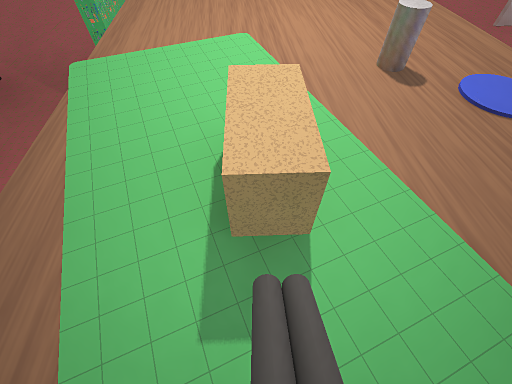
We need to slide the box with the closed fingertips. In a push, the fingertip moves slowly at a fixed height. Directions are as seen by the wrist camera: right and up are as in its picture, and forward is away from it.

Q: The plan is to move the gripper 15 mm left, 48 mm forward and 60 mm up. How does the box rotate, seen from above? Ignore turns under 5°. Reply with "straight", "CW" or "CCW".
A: CW

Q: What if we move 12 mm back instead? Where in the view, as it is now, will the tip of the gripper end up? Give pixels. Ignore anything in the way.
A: [284, 303]

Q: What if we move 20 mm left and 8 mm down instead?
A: [231, 309]
